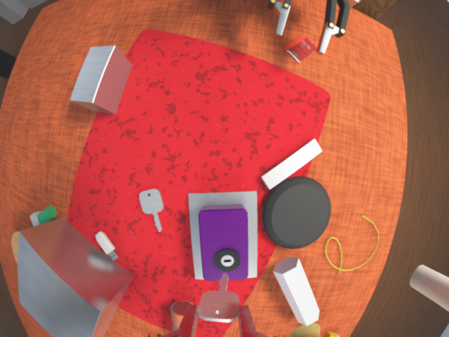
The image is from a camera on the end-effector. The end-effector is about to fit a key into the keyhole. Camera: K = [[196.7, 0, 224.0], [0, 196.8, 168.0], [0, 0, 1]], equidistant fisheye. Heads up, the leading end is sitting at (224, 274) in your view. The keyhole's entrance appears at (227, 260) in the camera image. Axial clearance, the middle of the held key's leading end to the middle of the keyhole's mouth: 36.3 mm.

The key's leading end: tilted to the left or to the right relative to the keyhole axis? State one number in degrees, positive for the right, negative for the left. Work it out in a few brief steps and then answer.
Leading end at (224, 274)
50 mm back along its center line: (216, 317)
If it were straight, that would be at (224, 310)
The difference has a component of 7.8 px to the left
At about 1.52 px/mm, that's 7.8 / 1.52 = 5.1 mm
Its back end leans asin(5.1 / 50) = 6° that way, so its leading end points to the right
So: 6
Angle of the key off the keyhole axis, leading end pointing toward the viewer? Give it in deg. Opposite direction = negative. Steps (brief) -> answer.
If it were straight, the key would be seen about 31° from end-on
It's seen about 41° from end-on
Its back end leans 41 - 31 = 10° away from the viewer, so its leading end points toward the viewer
So: 10
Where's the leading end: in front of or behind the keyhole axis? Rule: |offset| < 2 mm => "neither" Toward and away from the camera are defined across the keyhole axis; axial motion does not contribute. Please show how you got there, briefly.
Leading end at (224, 274), keyhole at (227, 260)
Gap along the axis ≈ 36.3 mm
Pushed straight in, it lands at (224, 256)
Its miss has a component of 4.1 px toward the viewer
Scale that way ≈ 0.83 px/mm
Offset = 4.1 / 0.83 = 4.9 mm
So: in front
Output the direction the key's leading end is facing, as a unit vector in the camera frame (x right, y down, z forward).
[0.10, -0.16, 0.98]
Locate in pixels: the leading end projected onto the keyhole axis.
(228, 278)
